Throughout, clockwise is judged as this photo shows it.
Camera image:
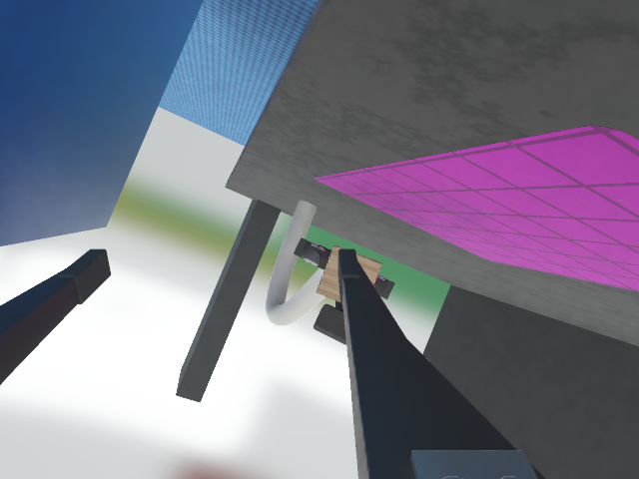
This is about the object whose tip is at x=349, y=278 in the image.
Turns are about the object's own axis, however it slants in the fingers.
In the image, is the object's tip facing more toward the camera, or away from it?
toward
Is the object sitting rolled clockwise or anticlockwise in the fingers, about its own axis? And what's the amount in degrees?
5° anticlockwise
